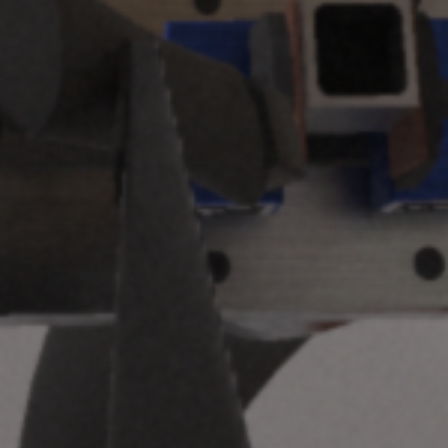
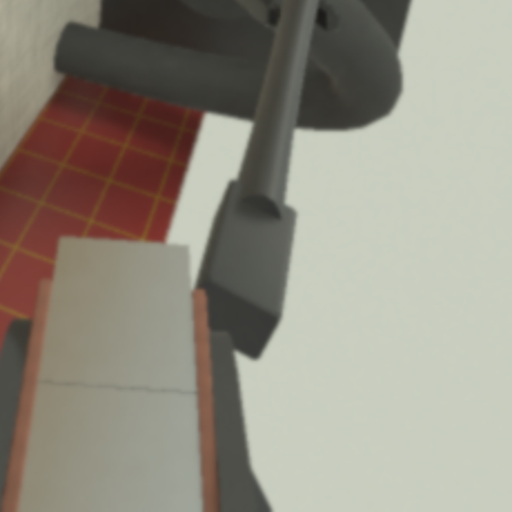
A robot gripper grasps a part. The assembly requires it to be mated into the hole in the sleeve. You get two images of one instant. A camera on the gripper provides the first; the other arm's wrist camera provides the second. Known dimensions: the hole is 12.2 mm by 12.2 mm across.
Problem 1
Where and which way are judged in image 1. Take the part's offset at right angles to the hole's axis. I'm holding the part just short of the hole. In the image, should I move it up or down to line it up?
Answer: up

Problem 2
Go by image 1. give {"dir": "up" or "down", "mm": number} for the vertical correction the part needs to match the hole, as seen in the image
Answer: {"dir": "up", "mm": 12.9}

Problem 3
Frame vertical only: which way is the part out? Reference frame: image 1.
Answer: Toward the bottom

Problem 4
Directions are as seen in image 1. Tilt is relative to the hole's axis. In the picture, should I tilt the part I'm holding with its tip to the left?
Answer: Yes

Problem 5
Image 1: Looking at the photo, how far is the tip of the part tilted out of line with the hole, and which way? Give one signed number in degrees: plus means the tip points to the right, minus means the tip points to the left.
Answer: 19°

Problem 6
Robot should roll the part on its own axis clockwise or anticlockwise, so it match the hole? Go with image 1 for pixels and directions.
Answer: clockwise

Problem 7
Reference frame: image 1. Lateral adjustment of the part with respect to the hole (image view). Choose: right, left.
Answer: Right

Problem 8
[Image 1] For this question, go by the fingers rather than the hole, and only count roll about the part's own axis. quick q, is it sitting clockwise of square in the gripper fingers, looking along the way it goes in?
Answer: no
